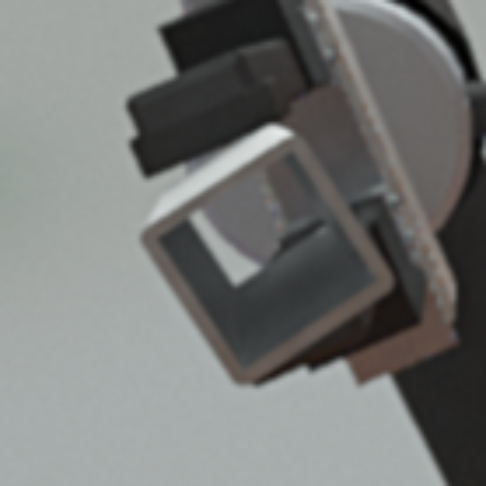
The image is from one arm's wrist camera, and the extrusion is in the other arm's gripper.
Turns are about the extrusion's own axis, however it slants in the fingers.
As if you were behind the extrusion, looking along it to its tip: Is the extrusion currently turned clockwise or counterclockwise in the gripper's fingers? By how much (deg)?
9° clockwise
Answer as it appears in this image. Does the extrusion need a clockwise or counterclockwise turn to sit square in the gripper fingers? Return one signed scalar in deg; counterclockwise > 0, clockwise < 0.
-9
